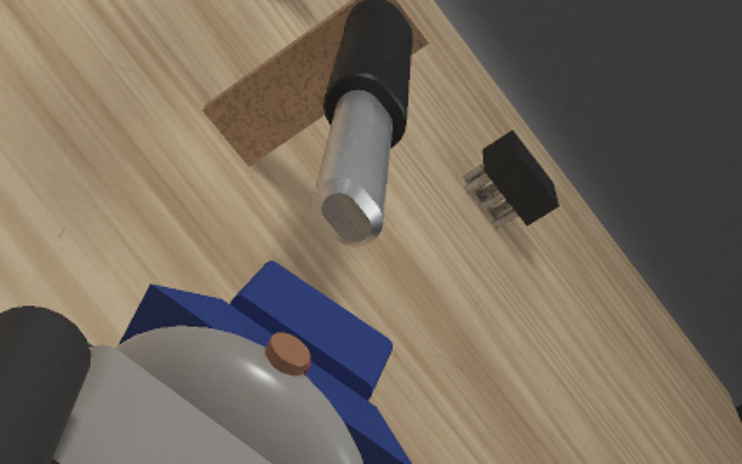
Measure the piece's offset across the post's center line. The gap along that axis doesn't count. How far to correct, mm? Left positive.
-3 mm
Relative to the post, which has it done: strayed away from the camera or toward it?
away
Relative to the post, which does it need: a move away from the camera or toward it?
toward
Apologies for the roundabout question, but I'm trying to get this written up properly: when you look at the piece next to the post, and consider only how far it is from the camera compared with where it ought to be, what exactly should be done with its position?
Move it closer to the camera
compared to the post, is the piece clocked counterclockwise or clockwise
counterclockwise
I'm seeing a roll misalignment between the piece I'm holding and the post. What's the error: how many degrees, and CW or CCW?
26° CCW
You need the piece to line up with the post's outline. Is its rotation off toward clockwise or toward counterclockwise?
It's off toward counterclockwise.
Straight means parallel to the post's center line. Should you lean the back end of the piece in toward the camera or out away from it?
away
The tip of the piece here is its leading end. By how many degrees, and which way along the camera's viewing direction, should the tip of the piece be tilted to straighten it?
9° toward the camera
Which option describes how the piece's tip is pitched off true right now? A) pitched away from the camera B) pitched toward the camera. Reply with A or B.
A
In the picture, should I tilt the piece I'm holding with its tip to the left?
Yes
